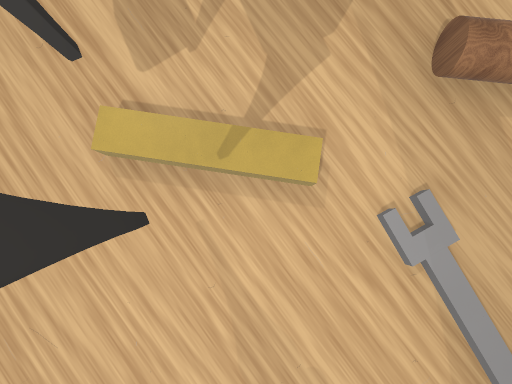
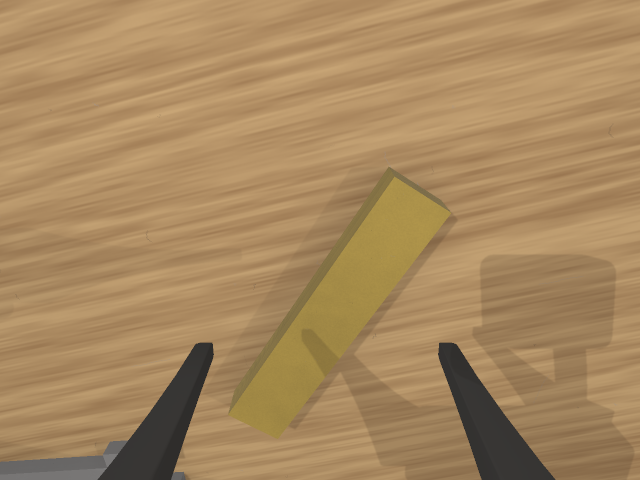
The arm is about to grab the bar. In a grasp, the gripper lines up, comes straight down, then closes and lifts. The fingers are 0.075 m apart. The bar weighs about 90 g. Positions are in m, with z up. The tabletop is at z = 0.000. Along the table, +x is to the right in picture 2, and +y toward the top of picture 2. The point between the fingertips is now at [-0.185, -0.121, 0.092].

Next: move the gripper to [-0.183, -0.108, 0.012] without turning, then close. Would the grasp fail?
Yes.
